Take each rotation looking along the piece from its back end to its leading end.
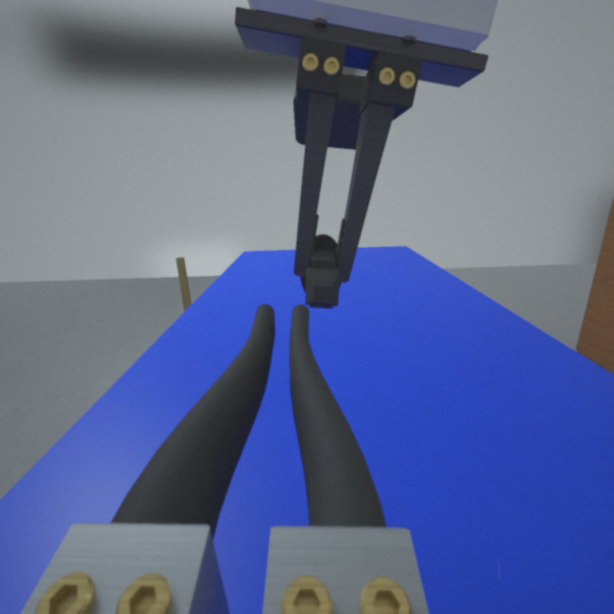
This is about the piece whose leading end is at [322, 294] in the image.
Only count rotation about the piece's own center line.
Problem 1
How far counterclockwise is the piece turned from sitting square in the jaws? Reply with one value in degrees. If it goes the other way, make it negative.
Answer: -6
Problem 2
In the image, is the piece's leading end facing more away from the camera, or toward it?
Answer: toward
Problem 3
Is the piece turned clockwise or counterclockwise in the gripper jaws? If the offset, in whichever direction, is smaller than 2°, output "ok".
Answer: clockwise
